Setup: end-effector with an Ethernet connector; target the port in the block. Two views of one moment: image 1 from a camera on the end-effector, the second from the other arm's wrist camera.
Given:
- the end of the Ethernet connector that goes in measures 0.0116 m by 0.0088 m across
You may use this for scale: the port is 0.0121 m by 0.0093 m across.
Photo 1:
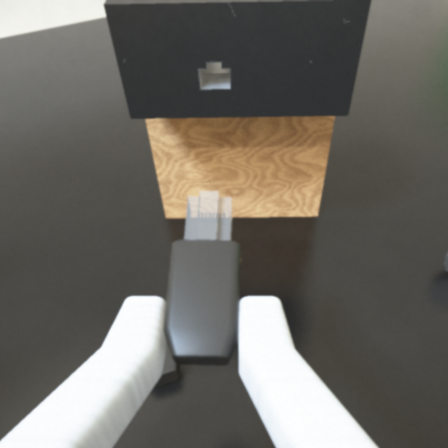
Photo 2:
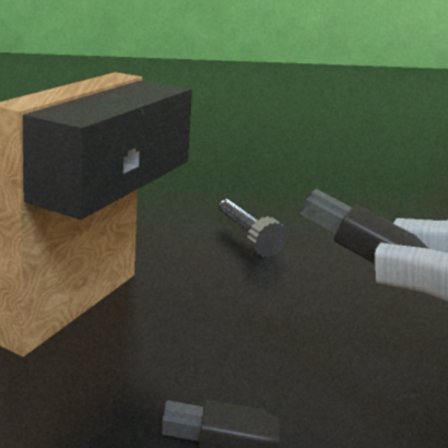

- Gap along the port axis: 80 mm
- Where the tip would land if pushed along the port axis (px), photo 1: [220, 77]
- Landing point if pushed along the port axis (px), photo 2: [134, 160]
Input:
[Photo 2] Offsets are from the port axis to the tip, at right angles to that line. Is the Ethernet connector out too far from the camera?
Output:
Yes
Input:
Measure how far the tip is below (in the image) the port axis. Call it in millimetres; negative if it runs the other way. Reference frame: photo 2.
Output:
-1
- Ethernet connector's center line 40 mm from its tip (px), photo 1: [201, 343]
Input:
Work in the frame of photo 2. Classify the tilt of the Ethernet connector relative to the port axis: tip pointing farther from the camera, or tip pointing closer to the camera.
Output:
Closer
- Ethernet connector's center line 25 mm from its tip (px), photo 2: [369, 235]
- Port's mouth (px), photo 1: [215, 79]
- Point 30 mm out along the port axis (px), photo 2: [190, 176]
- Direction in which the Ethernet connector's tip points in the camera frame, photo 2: [-0.77, -0.44, 0.45]
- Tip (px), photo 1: [210, 203]
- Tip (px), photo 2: [308, 202]
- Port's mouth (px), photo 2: [131, 162]
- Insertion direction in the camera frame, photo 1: [0.00, -0.80, 0.60]
